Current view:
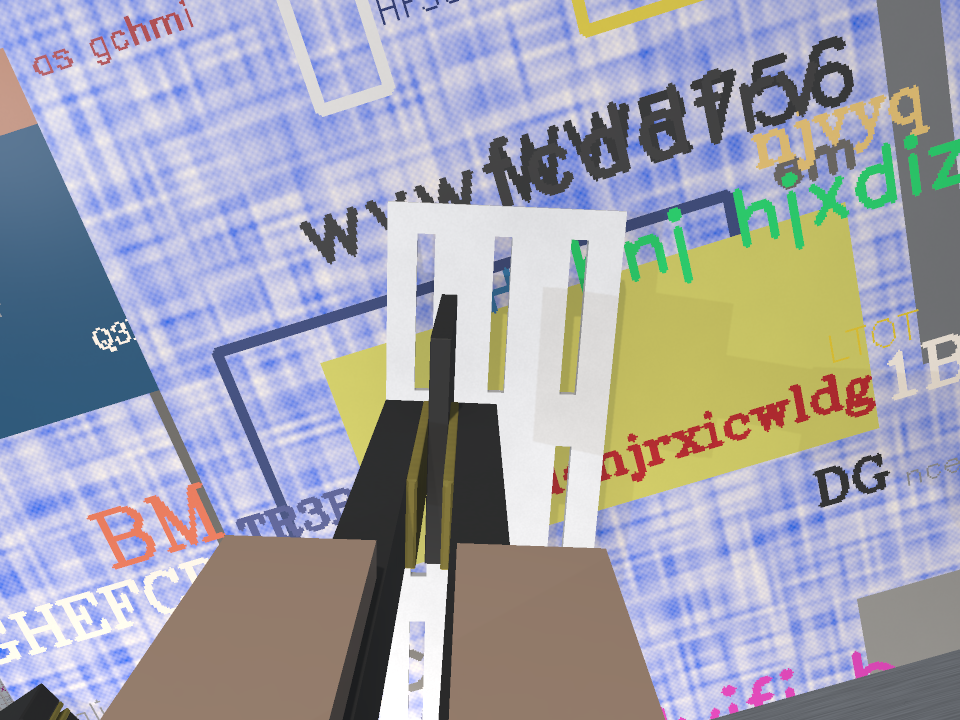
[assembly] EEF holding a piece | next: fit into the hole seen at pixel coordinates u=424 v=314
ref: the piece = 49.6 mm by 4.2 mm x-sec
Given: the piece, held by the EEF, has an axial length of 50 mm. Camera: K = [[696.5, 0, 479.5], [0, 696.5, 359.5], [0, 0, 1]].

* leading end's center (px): [446, 384]
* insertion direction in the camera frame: [-0.05, -0.27, 0.96]
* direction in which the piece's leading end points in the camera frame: [-0.01, -0.26, 0.96]
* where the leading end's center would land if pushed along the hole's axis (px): [446, 349]

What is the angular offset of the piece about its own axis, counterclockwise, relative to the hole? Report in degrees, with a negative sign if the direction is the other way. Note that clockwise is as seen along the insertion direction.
0

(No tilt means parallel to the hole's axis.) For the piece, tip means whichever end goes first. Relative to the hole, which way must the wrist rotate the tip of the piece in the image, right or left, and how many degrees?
Left, 2 degrees

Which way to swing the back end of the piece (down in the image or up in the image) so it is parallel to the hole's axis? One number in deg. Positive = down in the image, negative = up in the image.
0

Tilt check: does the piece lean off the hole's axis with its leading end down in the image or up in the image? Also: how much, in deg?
0 degrees

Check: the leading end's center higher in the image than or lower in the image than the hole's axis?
lower

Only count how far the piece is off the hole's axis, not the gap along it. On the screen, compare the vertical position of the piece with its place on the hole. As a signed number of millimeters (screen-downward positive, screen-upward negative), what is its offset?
+11.6 mm
